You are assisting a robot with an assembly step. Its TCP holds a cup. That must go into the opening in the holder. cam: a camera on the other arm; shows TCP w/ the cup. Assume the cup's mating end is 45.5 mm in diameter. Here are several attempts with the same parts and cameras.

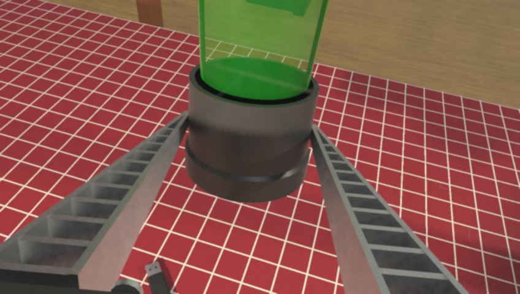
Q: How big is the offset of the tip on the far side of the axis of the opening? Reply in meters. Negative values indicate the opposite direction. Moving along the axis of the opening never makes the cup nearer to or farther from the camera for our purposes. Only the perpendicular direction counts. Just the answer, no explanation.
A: 0.000
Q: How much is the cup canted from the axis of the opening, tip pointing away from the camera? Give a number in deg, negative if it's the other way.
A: 0
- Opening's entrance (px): (254, 78)

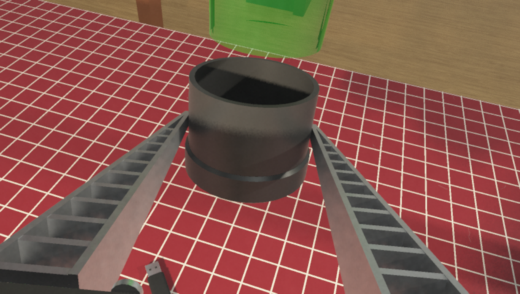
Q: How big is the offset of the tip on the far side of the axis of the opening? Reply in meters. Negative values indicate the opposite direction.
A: 0.003
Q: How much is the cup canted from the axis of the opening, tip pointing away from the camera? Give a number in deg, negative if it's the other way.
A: 1
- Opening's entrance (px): (254, 78)

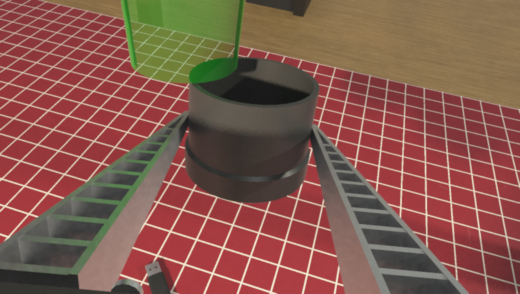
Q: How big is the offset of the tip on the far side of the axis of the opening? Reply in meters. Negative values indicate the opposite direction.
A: 0.012
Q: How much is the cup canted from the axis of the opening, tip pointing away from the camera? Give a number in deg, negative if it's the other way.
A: 2
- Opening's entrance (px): (254, 78)

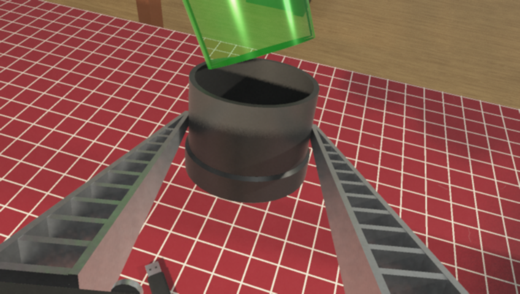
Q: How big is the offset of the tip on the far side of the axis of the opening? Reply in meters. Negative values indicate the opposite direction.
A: 0.002
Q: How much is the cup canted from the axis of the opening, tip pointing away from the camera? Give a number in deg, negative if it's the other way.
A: -15
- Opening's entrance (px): (254, 78)

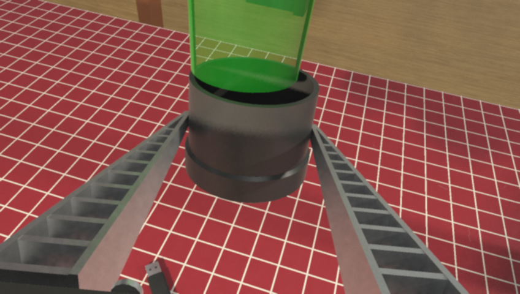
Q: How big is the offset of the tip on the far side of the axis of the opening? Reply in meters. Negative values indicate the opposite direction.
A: 0.004
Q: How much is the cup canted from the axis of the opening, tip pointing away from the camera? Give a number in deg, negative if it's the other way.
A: 0
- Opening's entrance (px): (254, 78)

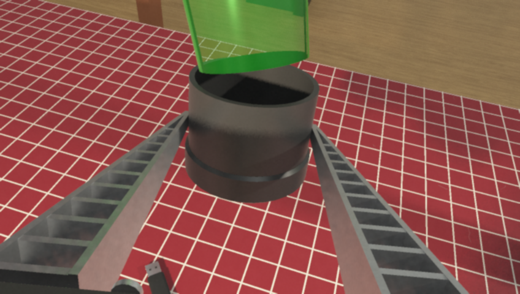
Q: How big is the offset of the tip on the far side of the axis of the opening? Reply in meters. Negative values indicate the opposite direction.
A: 0.000
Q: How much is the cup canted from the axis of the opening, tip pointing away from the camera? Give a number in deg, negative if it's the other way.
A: -11
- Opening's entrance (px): (254, 78)

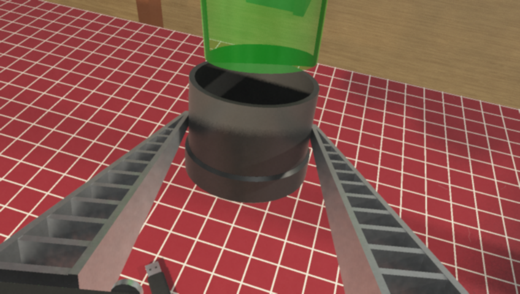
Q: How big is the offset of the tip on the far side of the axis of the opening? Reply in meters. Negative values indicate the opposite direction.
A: -0.001
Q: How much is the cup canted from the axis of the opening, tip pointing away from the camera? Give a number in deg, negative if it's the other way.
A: -5
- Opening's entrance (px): (254, 78)

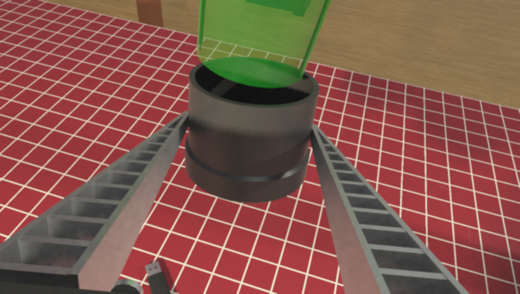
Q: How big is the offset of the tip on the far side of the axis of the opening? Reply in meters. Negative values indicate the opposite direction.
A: 0.004
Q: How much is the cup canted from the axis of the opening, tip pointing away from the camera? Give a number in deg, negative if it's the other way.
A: 6
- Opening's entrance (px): (254, 78)
